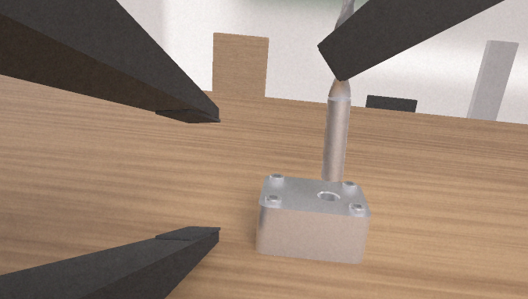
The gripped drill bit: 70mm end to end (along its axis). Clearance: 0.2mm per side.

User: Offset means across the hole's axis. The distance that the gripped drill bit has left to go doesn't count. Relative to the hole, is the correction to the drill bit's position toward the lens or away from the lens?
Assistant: Away from the lens

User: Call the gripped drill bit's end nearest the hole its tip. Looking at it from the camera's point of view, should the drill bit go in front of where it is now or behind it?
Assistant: behind

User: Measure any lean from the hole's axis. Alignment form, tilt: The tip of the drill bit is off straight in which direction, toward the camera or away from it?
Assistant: The tip is off straight by 3° away from the camera.

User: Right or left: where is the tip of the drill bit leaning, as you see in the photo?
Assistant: right
